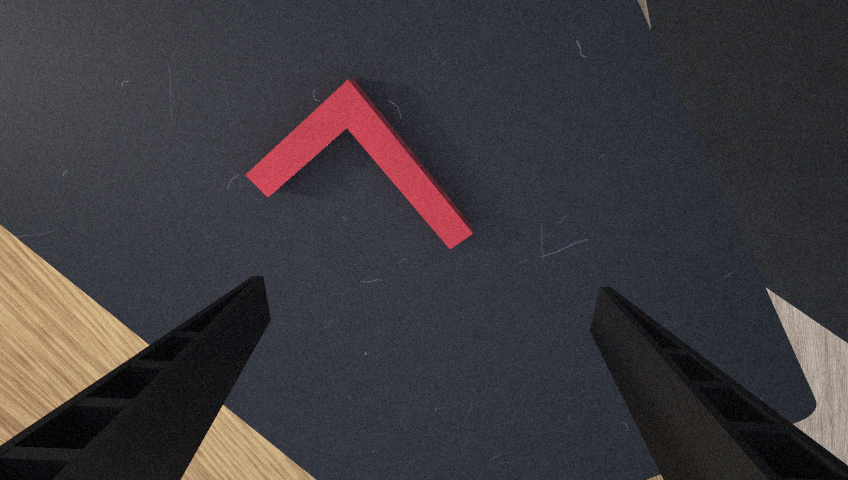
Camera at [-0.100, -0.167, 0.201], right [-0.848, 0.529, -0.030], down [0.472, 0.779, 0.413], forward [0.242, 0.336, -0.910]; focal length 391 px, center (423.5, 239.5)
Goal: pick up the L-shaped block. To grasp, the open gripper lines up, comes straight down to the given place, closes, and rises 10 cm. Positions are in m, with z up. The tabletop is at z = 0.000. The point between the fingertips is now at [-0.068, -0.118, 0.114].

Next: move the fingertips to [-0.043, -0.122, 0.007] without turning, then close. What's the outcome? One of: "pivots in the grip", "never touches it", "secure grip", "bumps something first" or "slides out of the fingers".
secure grip

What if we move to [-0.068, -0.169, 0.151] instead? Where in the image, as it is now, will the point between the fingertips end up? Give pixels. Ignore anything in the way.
[225, 181]

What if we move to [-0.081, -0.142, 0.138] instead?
[418, 251]

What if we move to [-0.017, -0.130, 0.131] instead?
[225, 396]

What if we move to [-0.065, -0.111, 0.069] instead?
[434, 254]
